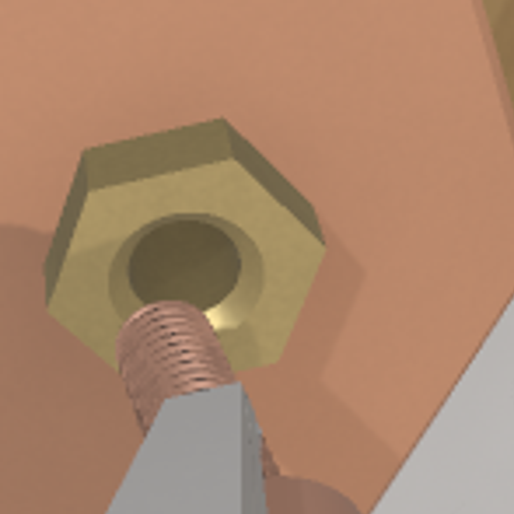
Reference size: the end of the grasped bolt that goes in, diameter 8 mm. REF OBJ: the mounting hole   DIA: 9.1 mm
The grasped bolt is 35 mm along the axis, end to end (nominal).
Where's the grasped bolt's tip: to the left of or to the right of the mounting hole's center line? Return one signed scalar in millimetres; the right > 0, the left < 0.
-2.6

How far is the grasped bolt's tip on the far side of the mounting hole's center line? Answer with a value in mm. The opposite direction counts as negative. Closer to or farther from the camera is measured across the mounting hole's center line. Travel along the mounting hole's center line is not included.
0.7

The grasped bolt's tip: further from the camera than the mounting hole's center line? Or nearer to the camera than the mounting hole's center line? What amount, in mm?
Further, 0.7 mm

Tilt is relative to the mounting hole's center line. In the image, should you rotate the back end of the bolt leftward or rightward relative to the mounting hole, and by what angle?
Leftward, 7°

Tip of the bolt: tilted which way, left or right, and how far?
7° to the left
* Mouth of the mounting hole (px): (186, 280)
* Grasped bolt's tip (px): (163, 342)
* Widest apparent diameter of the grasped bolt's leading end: 101 px
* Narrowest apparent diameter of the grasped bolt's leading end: 83 px
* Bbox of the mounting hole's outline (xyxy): [129, 231, 243, 327]
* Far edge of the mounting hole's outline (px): (194, 326)
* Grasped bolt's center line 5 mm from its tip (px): (177, 377)
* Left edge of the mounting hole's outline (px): (130, 290)
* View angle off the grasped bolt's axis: 34°
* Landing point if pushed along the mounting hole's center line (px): (155, 293)
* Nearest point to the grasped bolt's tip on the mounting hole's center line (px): (195, 329)
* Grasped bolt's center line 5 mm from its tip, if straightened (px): (170, 381)
